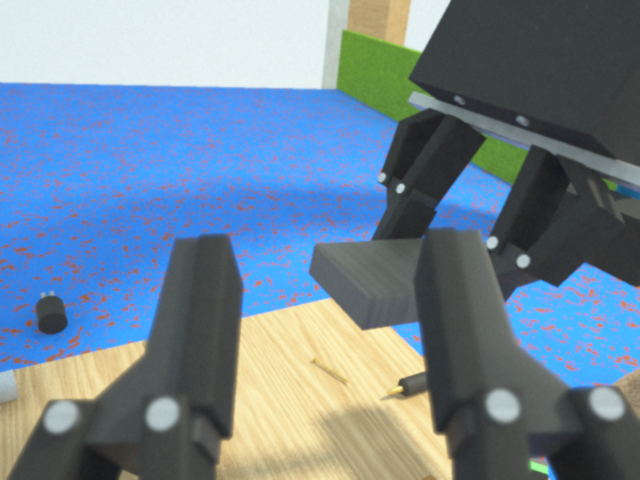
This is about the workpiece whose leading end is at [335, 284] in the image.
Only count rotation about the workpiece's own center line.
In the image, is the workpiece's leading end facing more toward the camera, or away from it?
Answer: toward
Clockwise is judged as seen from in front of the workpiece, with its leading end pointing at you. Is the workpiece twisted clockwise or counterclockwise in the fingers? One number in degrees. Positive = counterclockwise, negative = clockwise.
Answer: -1
